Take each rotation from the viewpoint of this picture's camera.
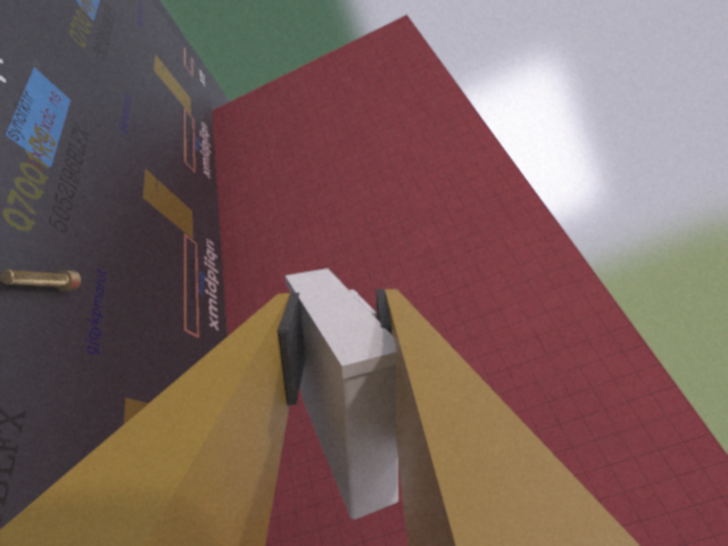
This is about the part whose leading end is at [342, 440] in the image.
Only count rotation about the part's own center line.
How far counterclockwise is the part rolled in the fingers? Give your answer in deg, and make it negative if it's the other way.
21
